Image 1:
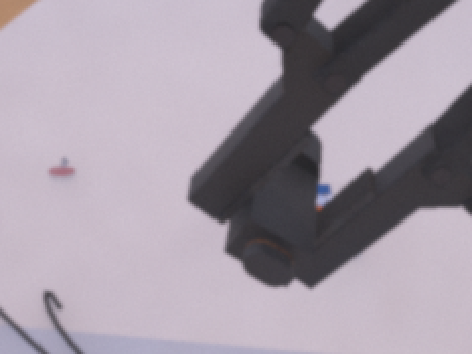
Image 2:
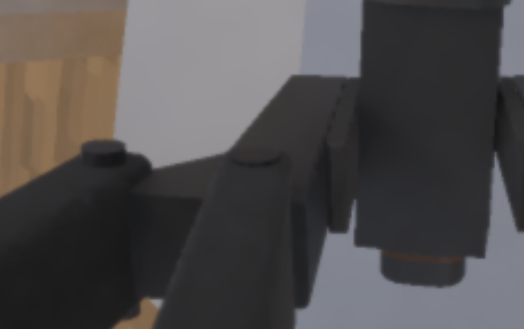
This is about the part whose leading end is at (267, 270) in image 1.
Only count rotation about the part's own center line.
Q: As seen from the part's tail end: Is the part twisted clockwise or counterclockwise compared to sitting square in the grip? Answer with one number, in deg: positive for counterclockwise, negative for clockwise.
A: -8
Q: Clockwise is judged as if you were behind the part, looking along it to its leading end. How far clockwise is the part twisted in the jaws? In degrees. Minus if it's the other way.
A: 8
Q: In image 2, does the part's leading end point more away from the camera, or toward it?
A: Away
